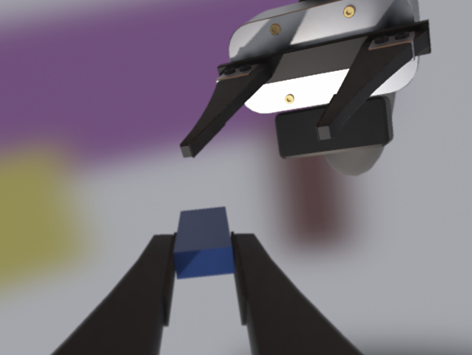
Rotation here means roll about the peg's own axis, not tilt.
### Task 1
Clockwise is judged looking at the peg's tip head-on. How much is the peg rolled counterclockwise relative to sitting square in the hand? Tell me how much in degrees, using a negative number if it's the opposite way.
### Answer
-6

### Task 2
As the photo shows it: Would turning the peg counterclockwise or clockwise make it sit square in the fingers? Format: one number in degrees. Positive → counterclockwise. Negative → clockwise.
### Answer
-6

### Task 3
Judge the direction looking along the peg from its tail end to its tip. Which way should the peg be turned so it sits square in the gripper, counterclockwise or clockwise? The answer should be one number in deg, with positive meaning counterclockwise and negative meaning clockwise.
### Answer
-6
